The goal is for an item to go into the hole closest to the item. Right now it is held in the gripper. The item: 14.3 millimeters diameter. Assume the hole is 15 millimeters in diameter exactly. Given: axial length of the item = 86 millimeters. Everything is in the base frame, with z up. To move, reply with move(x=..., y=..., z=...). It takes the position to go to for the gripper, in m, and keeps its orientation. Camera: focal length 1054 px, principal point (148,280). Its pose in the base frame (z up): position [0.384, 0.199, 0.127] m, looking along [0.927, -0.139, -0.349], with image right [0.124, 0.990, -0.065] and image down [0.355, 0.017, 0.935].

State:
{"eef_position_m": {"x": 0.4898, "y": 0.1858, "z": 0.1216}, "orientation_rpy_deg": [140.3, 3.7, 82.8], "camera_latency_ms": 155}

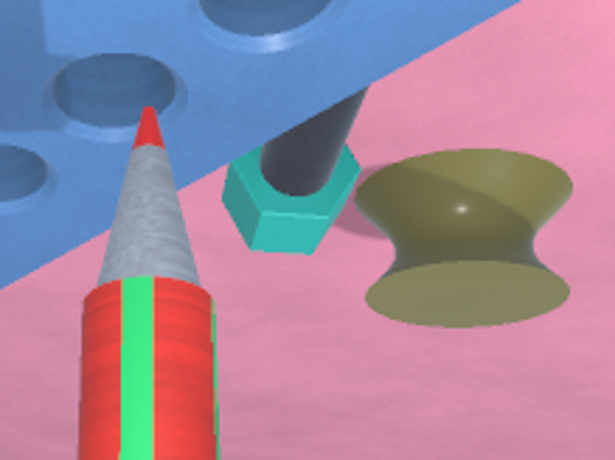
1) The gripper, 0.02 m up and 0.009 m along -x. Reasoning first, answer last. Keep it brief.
Now at {"x": 0.4898, "y": 0.1858, "z": 0.1216}
Move by {"x": -0.0090, "y": 0.0000, "z": 0.0200}
x: 0.4898 - 0.0090 = 0.4808
y: 0.1858 + 0.0000 = 0.1858
z: 0.1216 + 0.0200 = 0.1416
Final answer: move(x=0.4808, y=0.1858, z=0.1416)
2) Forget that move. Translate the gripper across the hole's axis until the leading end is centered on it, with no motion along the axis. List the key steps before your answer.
Now at {"x": 0.4898, "y": 0.1858, "z": 0.1216}
Move by {"x": 0.0006, "y": -0.0040, "z": 0.0006}
x: 0.4898 + 0.0006 = 0.4904
y: 0.1858 - 0.0040 = 0.1818
z: 0.1216 + 0.0006 = 0.1222
Final answer: move(x=0.4904, y=0.1818, z=0.1222)
